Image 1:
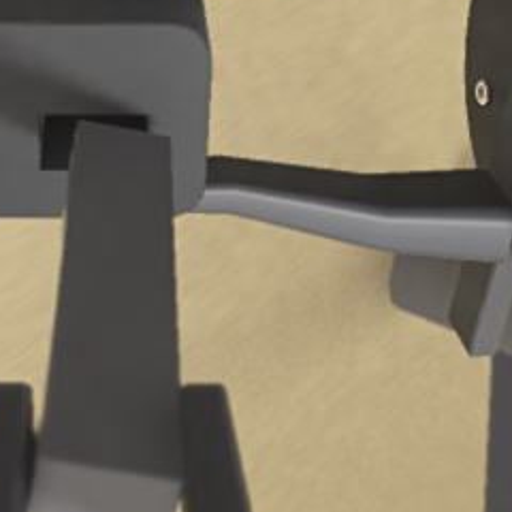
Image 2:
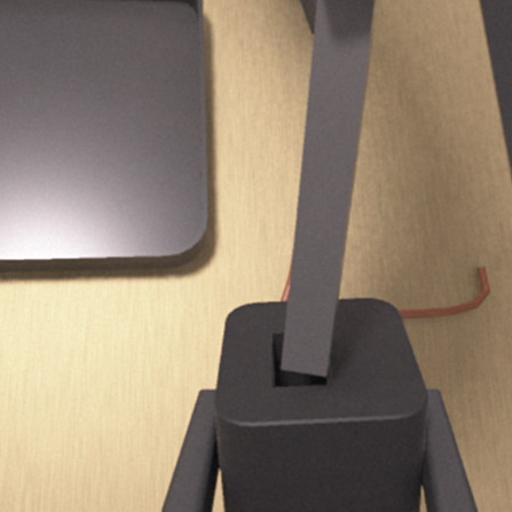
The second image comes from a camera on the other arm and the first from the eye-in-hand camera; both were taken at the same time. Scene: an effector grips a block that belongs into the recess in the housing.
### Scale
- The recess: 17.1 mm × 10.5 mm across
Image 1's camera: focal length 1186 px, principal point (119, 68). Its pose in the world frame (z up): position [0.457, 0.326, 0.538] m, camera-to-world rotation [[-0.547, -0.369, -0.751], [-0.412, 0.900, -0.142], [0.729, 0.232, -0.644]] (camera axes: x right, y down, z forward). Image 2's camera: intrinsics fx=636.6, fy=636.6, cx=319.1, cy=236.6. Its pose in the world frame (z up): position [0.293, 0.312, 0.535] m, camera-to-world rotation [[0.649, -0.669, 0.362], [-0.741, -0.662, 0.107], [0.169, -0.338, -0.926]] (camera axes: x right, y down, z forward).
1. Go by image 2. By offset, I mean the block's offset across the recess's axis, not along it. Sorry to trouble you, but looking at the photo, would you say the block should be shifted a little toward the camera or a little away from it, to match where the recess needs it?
away
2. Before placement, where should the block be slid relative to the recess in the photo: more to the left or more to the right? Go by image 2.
It should be slid more to the left.
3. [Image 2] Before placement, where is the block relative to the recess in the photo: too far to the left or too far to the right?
It's too far to the right.
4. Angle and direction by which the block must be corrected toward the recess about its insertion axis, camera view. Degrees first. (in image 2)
10° counterclockwise
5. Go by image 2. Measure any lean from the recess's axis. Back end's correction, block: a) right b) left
b
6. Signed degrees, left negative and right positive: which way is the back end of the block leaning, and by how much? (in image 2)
+7°
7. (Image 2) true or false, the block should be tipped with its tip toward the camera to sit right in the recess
false
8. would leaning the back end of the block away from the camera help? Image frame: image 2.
no
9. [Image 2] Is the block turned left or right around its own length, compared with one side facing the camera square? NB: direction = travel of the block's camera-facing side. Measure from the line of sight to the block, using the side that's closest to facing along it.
Left
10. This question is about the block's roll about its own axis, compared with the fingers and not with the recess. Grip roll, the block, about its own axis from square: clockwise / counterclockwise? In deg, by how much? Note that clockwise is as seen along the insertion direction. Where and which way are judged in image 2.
Clockwise, 11°
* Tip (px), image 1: (119, 149)
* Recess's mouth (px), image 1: (94, 142)
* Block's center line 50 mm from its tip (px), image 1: (110, 353)
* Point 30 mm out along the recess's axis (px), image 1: (91, 268)
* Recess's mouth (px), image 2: (301, 357)
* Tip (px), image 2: (309, 351)
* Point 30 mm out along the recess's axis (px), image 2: (297, 202)
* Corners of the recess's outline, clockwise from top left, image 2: (272, 333), (326, 331), (334, 384), (272, 387)
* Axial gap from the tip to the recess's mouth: 3.7 mm
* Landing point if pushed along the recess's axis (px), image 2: (309, 369)
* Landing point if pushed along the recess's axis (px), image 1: (119, 135)
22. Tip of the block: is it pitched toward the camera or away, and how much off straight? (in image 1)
Away, 7°
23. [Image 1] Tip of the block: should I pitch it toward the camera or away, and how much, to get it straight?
Toward, 7°
